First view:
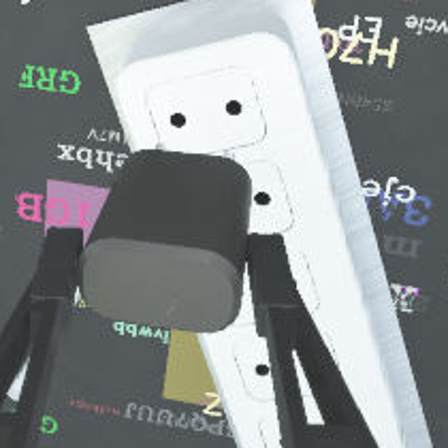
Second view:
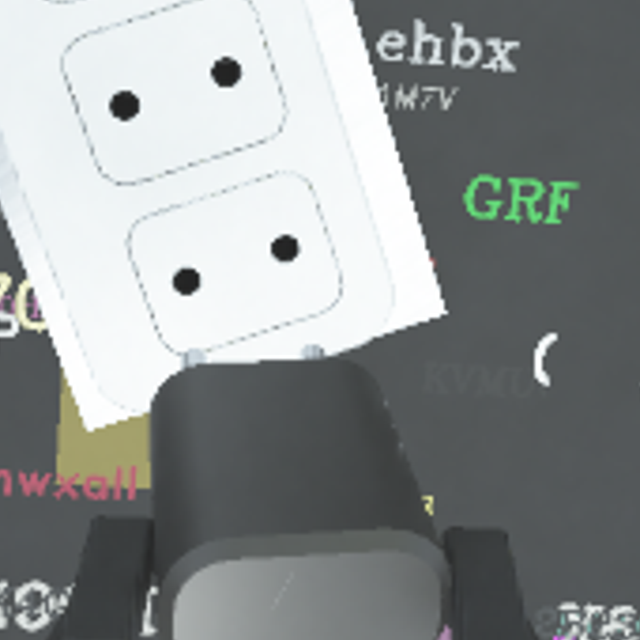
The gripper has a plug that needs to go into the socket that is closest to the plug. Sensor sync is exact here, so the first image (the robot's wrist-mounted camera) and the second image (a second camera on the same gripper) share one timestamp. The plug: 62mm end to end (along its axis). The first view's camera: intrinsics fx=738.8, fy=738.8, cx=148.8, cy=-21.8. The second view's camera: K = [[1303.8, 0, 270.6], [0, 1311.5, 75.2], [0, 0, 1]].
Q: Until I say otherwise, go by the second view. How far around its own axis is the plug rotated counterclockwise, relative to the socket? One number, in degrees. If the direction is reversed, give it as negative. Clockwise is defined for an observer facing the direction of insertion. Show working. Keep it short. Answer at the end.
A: Across its tip, its midline runs from (181, 359) to (324, 353)
Matched to the socket, that would run from (184, 380) to (321, 333)
So it's rolled about 18° clockwise
=> -18
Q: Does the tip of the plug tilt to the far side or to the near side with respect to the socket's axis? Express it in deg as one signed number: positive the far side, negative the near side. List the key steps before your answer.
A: Tip at (253, 356)
50 mm back along its center line: (294, 551)
If it were straight, that would be at (276, 528)
The difference has a component of 26.4 px to the far side
At about 7.27 px/mm, that's 26.4 / 7.27 = 3.6 mm
Its tail end leans asin(3.6 / 50) = 4° that way, so its tip points to the near side
=> -4
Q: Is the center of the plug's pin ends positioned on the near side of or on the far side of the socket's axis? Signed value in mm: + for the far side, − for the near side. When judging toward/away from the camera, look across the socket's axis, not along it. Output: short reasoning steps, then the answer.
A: The second view: tip at (253, 356), socket at (236, 265)
The first view: tip at (194, 152), socket at (205, 114)
Let g be the gap along the axis, d the offset away from the second view's camera, and s the offset to the right in the second view
s ≈ 0.9 mm
In the second view it looks 14.7 mm out along the axis: 0.35 g + 0.94 d = 14.7
In the first view it looks 11.2 mm out along the axis: 0.47 g - 0.86 d + 0.19 s = 11.2
Solving: g = 31.0 mm, d = 4.1 mm
=> 4.1
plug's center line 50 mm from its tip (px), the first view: (166, 256)
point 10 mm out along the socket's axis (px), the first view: (203, 129)
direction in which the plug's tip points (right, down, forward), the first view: [0.18, -0.23, 0.96]
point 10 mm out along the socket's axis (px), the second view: (238, 285)
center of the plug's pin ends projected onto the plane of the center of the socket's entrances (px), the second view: (243, 285)
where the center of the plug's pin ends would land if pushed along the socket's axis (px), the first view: (201, 103)
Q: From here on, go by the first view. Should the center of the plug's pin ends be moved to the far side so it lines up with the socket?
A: yes
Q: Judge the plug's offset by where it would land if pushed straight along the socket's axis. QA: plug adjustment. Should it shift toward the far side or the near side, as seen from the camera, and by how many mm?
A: Far side, 3.8 mm
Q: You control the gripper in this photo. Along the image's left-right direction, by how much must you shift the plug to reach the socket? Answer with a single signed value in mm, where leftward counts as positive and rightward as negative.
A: -1.8 mm
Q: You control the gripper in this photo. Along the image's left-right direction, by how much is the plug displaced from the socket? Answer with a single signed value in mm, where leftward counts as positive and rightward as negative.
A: +1.8 mm
